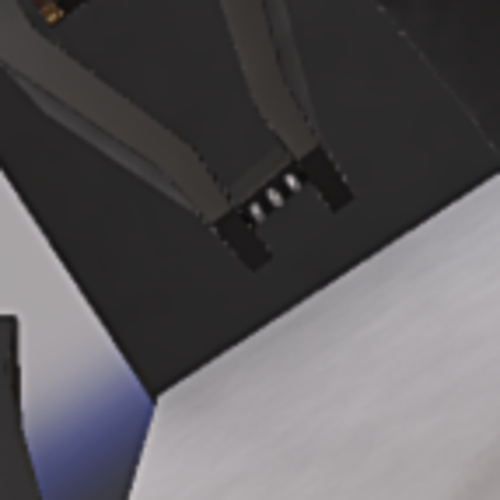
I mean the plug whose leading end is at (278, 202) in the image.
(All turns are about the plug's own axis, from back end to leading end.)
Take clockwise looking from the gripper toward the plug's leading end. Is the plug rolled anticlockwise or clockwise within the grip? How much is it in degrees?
clockwise, 5°
